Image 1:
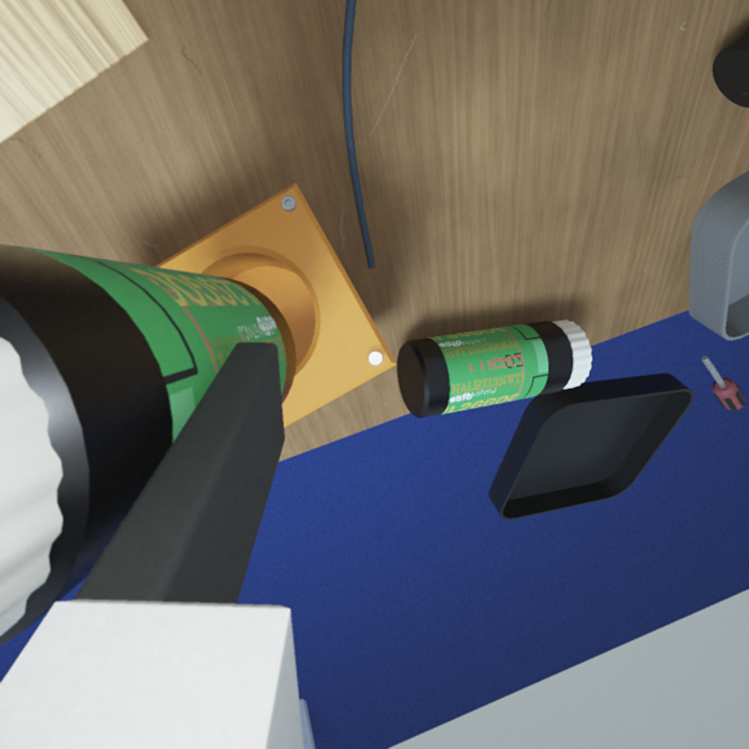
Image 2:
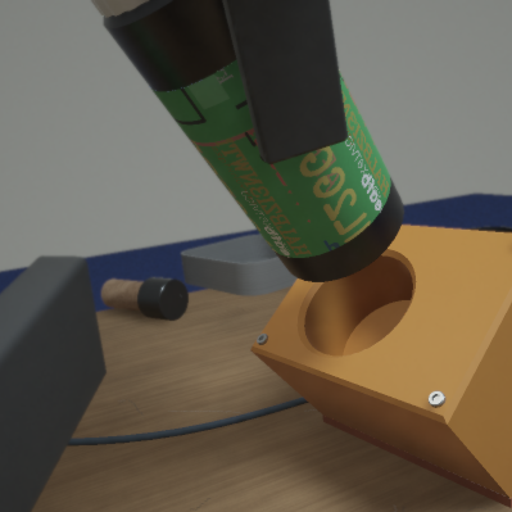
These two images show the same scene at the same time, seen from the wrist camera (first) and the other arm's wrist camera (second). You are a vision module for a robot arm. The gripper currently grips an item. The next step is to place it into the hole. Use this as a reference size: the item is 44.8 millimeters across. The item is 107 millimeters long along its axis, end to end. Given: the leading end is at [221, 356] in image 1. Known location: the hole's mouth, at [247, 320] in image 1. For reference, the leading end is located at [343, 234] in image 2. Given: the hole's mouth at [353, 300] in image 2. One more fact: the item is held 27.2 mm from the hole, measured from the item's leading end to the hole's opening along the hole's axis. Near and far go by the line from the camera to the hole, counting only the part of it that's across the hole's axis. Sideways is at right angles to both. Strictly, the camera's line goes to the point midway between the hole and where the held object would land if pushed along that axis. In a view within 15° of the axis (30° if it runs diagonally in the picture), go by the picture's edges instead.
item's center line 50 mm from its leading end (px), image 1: [121, 386]
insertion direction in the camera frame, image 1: [0.02, -0.09, 1.00]
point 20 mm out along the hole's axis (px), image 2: [326, 267]
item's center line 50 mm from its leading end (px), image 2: [270, 115]
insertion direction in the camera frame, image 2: [0.55, 0.57, 0.61]
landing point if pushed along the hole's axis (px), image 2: [379, 282]
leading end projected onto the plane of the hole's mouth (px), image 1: [246, 354]
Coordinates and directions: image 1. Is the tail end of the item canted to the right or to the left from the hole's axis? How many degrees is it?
left, 3 deg
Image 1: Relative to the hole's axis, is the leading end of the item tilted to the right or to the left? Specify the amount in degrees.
right, 3 deg
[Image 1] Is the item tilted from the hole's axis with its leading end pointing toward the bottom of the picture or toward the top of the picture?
up
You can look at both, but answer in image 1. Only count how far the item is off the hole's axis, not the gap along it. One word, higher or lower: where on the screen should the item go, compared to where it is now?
higher
